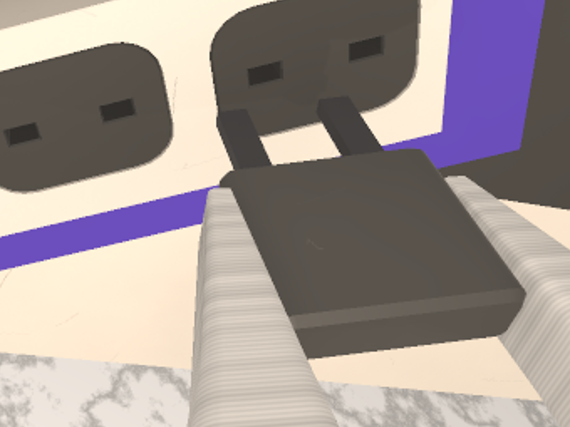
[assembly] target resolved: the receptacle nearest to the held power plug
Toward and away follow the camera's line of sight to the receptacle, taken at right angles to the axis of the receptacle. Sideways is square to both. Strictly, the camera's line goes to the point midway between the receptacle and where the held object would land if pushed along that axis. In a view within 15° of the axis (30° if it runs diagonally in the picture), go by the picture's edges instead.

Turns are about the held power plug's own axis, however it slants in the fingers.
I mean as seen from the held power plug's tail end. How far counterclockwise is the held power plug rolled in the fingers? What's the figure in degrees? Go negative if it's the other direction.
+6
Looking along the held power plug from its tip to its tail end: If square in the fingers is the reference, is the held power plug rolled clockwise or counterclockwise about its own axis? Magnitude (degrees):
6° clockwise
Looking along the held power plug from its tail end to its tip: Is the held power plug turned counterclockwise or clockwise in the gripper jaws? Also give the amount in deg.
6° counterclockwise
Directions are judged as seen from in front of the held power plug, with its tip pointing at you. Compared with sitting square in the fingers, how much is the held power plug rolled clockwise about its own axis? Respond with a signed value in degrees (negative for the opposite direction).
+6
